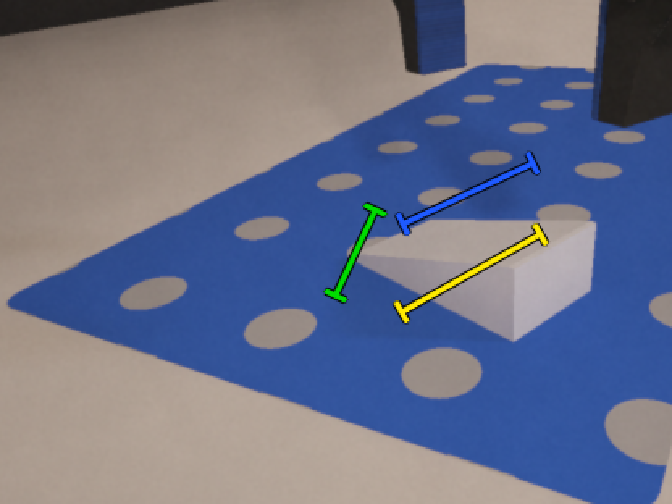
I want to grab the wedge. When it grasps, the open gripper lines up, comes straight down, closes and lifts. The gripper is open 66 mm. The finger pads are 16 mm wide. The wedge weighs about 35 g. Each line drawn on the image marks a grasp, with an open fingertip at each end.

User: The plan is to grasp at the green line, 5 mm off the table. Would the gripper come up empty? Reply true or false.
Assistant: true
